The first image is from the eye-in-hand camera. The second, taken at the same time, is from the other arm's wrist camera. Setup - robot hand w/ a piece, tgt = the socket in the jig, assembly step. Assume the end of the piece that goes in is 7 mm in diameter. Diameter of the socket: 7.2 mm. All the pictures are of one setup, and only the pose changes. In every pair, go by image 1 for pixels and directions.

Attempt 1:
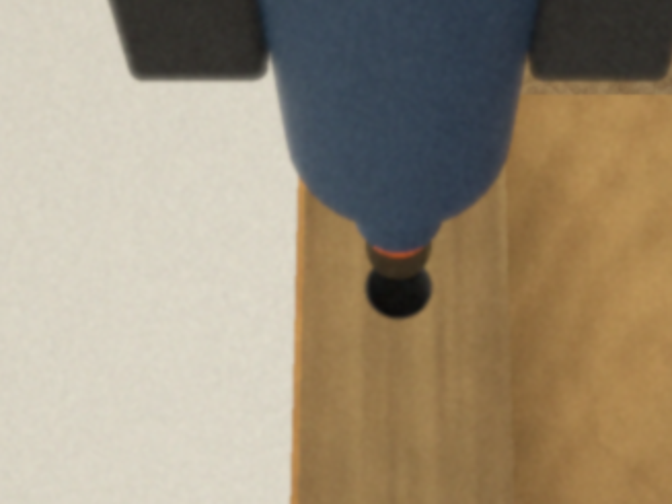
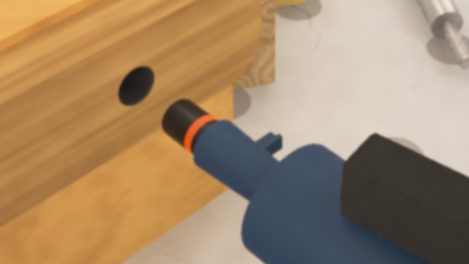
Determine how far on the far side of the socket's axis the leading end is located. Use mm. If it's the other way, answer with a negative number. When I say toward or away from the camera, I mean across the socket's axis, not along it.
0.1
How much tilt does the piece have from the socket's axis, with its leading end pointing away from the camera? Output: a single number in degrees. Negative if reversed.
0
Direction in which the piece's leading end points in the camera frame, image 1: [0.00, 0.25, 0.97]

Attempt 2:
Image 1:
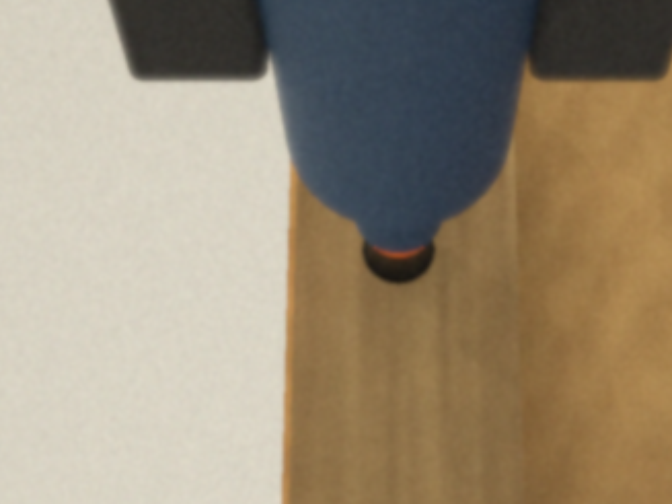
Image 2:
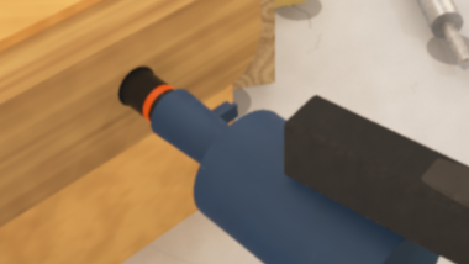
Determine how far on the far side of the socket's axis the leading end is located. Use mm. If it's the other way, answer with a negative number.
0.0
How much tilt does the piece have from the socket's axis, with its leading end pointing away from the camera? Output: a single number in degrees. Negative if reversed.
0
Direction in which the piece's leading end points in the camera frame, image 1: [0.00, 0.25, 0.97]

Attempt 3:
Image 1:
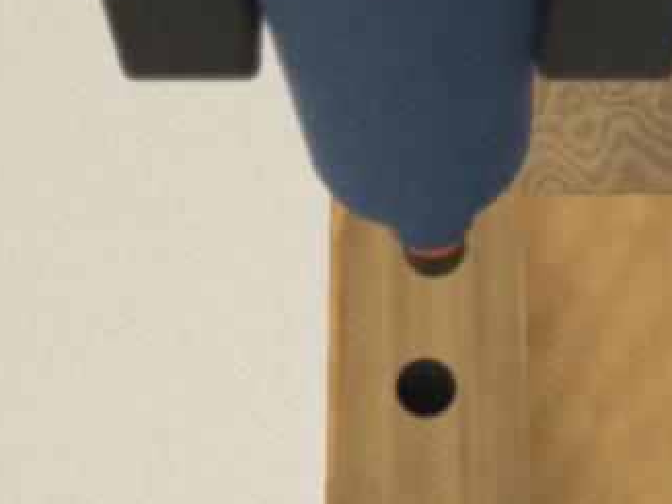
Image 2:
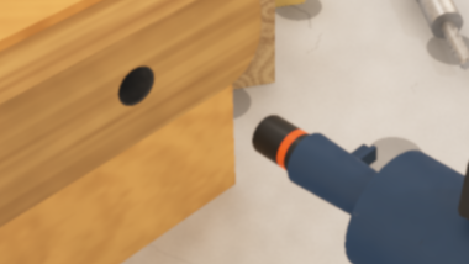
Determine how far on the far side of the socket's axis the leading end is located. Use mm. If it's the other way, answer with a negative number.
8.3
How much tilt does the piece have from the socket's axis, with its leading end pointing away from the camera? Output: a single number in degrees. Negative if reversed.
0
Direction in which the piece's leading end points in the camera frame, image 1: [0.08, 0.25, 0.96]
